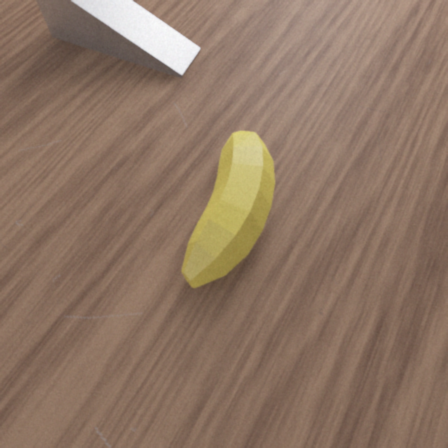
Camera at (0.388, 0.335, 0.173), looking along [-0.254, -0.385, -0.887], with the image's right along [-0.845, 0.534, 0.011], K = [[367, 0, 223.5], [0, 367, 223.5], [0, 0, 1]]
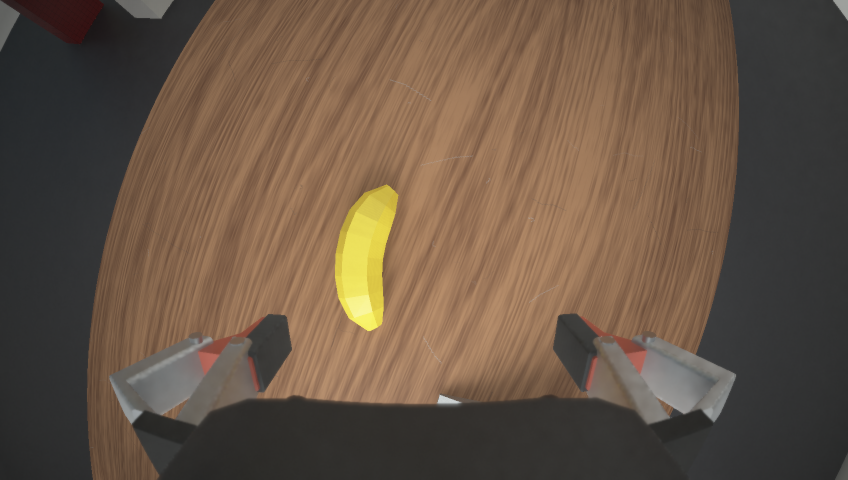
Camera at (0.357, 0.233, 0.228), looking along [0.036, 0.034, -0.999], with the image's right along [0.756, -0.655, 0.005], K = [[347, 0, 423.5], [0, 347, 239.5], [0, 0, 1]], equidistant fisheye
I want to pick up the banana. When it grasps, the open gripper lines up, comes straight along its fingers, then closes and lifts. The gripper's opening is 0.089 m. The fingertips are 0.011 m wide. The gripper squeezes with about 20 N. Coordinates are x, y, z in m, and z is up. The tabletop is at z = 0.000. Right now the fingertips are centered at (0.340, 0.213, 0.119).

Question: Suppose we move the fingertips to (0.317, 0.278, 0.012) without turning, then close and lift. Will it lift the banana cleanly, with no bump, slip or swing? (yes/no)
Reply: yes

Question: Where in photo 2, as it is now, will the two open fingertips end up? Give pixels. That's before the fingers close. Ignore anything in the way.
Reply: (266, 244) and (398, 244)

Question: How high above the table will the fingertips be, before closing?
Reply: 0.012 m

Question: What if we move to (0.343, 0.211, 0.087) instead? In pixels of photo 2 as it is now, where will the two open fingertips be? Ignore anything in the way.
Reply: (325, 317) and (535, 316)

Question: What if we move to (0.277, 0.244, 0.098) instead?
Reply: (180, 348) and (364, 368)

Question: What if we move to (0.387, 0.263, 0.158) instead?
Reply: (253, 80) and (609, 83)

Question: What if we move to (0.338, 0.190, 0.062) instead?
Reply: (360, 345) and (537, 342)
